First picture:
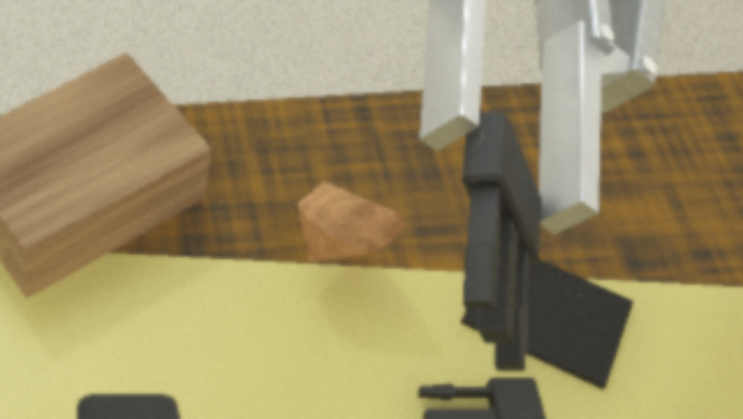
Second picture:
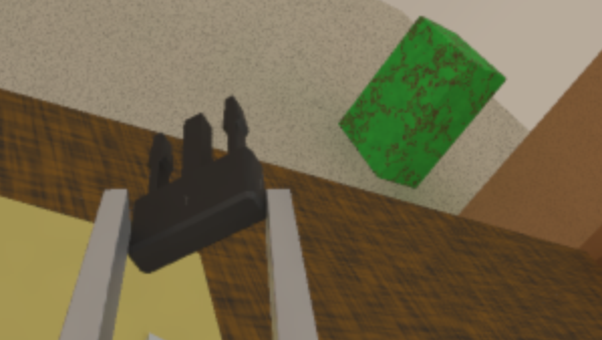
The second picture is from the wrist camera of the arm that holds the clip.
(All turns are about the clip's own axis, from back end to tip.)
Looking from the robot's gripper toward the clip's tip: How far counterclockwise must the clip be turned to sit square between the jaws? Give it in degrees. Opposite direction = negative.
-29
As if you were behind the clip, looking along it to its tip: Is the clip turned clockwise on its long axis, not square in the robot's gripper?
No
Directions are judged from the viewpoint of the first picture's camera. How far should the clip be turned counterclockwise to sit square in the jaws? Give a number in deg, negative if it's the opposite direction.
29
